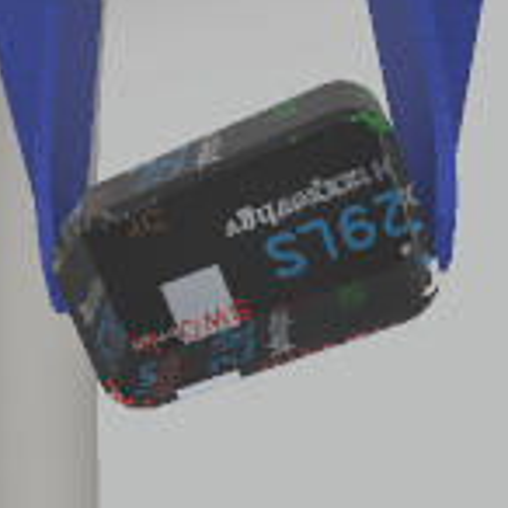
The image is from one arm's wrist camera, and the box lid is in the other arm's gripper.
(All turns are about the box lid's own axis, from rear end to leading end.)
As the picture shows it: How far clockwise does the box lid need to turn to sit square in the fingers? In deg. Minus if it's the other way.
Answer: 16

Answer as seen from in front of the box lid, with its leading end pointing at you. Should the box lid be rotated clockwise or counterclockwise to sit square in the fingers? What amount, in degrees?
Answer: 16° clockwise

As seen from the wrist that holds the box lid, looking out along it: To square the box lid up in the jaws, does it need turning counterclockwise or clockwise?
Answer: counterclockwise

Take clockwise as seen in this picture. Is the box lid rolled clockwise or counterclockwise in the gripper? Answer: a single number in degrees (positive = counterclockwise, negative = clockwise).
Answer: 16
